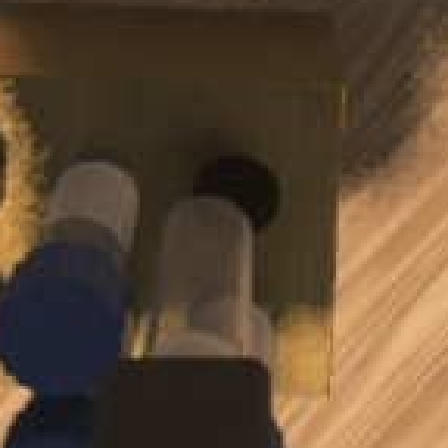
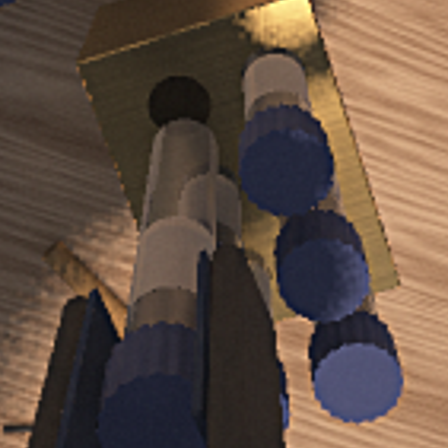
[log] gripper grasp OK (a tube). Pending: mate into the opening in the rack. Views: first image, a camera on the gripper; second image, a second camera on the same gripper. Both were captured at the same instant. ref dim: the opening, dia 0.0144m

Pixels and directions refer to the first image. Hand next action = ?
Move the tube 3.9 mm right and 0.7 mm towards the camera. Then guide it straight in.
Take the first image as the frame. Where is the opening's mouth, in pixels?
[235, 196]
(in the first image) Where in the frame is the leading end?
[207, 235]
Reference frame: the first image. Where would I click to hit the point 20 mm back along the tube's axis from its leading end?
[203, 289]
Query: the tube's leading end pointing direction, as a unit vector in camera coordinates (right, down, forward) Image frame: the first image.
[0.01, -0.25, 0.97]
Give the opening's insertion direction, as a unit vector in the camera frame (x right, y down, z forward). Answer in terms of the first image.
[0.01, -0.25, 0.97]
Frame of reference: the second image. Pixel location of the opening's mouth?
[179, 105]
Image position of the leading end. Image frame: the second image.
[185, 147]
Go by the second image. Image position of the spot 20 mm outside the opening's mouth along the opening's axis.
[176, 138]
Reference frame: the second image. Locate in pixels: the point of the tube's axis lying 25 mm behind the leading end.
[181, 196]
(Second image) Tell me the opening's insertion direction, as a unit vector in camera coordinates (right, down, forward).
[0.01, -0.25, 0.97]
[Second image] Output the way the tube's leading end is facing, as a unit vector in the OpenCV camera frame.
[0.01, -0.25, 0.97]
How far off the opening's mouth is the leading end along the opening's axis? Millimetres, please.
16.1 mm
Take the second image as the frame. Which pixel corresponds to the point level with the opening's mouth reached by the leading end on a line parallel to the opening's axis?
[187, 120]
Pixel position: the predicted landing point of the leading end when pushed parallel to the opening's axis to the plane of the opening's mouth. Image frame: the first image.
[211, 198]
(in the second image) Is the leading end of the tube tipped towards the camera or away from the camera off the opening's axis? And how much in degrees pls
0 degrees
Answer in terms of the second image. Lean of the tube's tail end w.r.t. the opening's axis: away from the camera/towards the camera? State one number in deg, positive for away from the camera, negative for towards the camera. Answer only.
0
